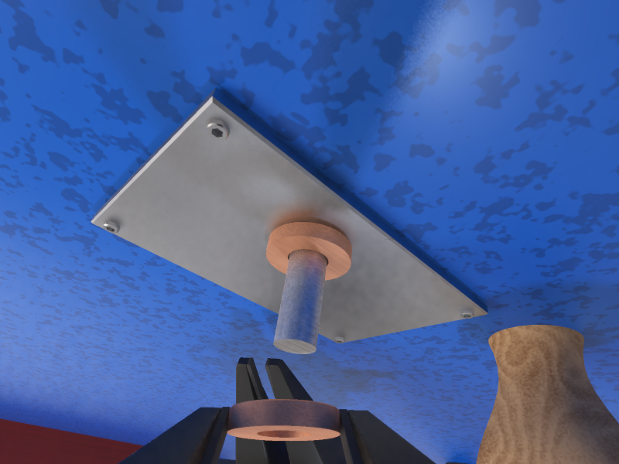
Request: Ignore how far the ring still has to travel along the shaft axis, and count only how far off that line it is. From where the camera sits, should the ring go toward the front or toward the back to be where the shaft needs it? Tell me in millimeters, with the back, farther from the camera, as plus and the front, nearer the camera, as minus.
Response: +1.6 mm
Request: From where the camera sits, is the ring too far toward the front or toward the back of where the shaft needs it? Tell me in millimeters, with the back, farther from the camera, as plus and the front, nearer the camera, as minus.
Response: -1.6 mm
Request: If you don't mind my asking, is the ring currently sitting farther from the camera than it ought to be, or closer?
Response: closer
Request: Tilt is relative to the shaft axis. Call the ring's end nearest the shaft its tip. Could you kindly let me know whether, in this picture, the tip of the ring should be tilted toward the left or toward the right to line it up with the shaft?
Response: The tip should be tilted toward the right.
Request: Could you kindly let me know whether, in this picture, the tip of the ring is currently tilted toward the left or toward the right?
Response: The tip is tilted toward the left.
